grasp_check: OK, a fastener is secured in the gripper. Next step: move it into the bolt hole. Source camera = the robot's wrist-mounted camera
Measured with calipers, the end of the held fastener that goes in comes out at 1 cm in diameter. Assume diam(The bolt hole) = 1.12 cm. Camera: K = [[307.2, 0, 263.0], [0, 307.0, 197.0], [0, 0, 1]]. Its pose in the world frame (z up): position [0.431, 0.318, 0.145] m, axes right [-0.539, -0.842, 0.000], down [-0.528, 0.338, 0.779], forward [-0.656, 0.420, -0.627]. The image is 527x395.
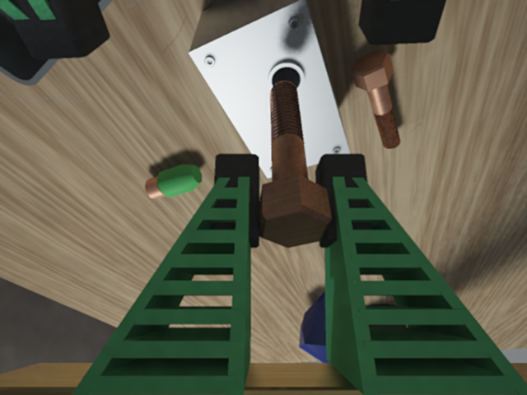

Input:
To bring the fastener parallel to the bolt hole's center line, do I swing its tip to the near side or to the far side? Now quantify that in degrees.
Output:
0 degrees
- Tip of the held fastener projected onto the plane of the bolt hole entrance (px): [282, 73]
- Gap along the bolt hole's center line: 13.3 mm
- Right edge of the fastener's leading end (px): [297, 91]
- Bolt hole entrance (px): [286, 80]
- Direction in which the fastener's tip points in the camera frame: [0.00, -0.78, 0.63]
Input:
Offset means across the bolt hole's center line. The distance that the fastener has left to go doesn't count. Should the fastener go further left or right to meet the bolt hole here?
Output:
right
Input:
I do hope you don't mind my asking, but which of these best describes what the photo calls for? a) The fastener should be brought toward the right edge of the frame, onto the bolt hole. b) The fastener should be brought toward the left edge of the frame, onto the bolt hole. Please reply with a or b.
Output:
a
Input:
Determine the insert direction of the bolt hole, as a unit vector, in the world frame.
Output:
[0.00, 0.00, -1.00]
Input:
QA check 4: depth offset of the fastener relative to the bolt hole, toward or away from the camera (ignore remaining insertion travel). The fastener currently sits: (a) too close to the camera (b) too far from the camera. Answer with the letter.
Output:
a
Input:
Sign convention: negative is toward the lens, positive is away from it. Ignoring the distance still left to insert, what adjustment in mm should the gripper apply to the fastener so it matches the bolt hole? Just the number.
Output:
3.2
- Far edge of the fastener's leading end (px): [284, 105]
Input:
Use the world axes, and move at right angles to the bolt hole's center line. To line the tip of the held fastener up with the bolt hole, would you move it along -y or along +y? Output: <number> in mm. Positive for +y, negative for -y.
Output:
0.3
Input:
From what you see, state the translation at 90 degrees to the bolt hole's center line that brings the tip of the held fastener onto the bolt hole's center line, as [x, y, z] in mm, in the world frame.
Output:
[-3.4, 0.3, 0.0]
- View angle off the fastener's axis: 33 degrees
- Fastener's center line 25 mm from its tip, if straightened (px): [287, 141]
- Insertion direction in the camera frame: [0.00, -0.78, 0.63]
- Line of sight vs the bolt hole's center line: 31 degrees
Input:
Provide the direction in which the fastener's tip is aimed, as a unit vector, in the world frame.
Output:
[0.00, 0.00, -1.00]
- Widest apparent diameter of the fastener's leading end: 28 px
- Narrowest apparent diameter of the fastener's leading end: 25 px
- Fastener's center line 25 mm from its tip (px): [287, 141]
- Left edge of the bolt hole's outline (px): [271, 82]
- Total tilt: 0 degrees
